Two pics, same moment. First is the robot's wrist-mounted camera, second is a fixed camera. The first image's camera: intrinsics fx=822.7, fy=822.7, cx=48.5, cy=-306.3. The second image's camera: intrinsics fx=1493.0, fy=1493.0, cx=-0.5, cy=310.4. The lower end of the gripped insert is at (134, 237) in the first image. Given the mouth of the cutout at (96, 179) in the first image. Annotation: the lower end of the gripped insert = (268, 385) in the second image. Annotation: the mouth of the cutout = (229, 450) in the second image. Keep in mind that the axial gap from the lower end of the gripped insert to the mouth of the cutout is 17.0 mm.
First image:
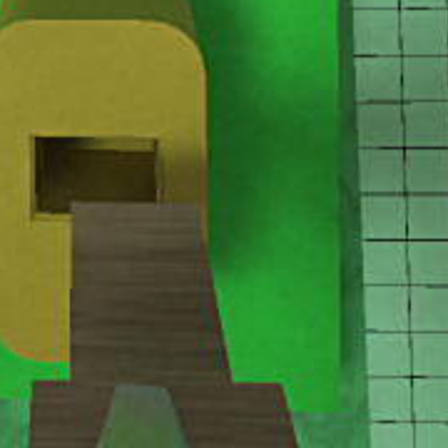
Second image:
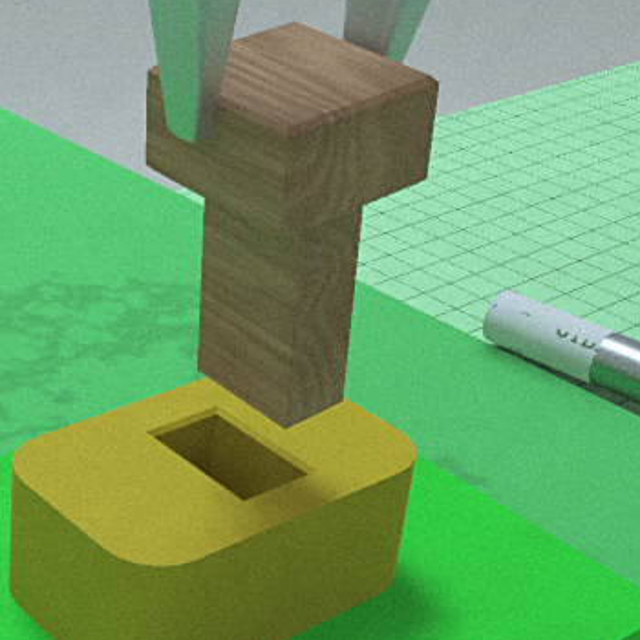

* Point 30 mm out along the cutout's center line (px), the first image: (94, 294)
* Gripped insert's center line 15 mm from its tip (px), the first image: (141, 311)
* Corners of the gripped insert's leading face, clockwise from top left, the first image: (71, 202), (198, 202), (198, 271), (72, 270)
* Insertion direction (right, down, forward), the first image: [0.07, -0.03, 1.00]
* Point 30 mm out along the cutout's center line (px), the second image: (246, 303)
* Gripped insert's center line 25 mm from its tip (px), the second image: (277, 259)
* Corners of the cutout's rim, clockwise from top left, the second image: (153, 432), (217, 409), (309, 469), (243, 496)
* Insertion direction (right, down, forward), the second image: [-0.02, 0.89, 0.46]
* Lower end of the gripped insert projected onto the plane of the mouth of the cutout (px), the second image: (258, 468)
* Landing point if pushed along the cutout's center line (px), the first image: (131, 177)

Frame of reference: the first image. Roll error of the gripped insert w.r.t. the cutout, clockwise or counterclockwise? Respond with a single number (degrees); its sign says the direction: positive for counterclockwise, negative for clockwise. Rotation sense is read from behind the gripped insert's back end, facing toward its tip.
0

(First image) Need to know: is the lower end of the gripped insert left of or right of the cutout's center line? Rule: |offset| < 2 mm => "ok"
Right

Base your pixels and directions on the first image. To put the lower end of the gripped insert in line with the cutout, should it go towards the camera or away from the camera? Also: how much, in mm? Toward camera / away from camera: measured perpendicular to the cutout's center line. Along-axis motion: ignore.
0.5 mm away

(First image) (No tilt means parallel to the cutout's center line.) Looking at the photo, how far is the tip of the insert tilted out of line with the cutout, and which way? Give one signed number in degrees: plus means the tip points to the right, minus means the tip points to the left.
-2°

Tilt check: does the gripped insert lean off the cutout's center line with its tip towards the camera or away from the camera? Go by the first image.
Towards

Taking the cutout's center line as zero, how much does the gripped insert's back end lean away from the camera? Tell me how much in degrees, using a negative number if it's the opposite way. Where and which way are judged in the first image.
5

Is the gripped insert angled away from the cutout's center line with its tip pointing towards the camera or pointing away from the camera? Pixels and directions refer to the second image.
Away
